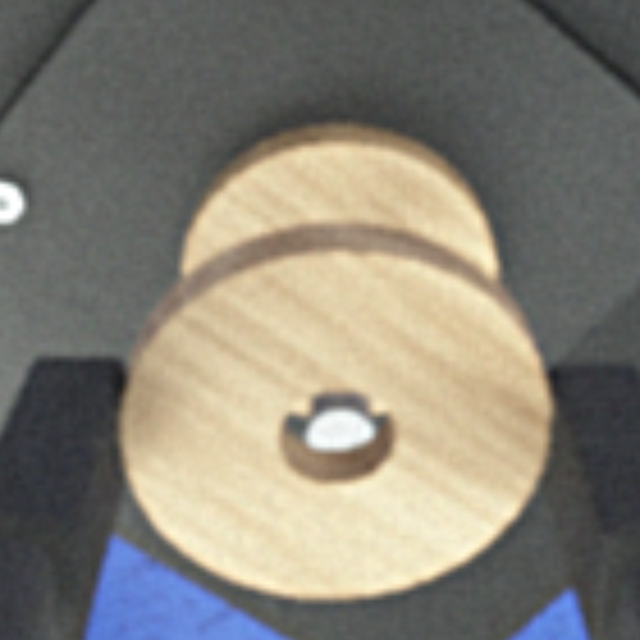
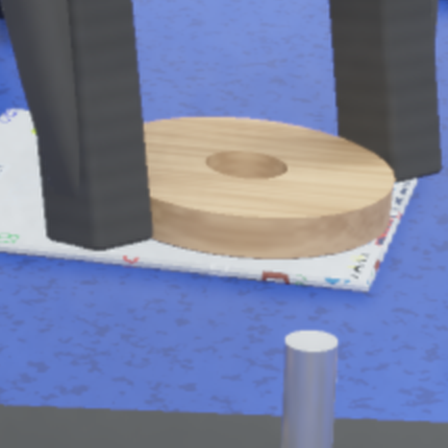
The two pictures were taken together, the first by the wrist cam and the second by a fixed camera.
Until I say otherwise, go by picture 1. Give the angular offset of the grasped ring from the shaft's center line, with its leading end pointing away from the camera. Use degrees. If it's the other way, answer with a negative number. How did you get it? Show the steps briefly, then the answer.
Leading end at (334, 402)
10 mm back along its center line: (340, 477)
If it were straight, that would be at (334, 474)
The difference has a component of 3.1 px further from the camera
At about 10.39 px/mm, that's 3.1 / 10.39 = 0.3 mm
Its back end leans asin(0.3 / 10) = 2° that way, so its leading end points nearer to the camera
So: -2
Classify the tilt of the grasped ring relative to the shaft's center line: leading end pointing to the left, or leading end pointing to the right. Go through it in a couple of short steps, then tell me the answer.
Leading end at (334, 402)
10 mm back along its center line: (340, 477)
If it were straight, that would be at (334, 474)
The difference has a component of 5.7 px to the right
At about 12.99 px/mm, that's 5.7 / 12.99 = 0.4 mm
Its back end leans asin(0.4 / 10) = 2° that way, so its leading end points to the left
So: Left
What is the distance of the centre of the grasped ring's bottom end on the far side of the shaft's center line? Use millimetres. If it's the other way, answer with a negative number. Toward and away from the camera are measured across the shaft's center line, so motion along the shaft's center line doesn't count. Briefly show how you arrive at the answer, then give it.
Picture 1: leading end at (334, 402), shaft at (341, 438)
Picture 2: leading end at (242, 205), shaft at (311, 341)
Let g be the gap along the axis, d the offset away from picture 1's camera, and s the offset to the right in picture 1
s ≈ -0.6 mm
In picture 1 it looks -3.0 mm out along the axis: 0.58 g + 0.82 d = -3.0
In picture 2 it looks 15.2 mm out along the axis: 0.92 g - 0.29 d + 0.26 s = 15.2
Solving: g = 12.7 mm, d = -12.6 mm
So: -12.6
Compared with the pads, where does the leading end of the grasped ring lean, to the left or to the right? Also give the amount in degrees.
3° left
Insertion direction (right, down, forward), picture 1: [-0.02, -0.49, 0.87]
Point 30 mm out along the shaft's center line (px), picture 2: (323, 90)
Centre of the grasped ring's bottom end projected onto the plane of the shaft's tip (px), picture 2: (239, 307)
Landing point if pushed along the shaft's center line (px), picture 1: (333, 322)
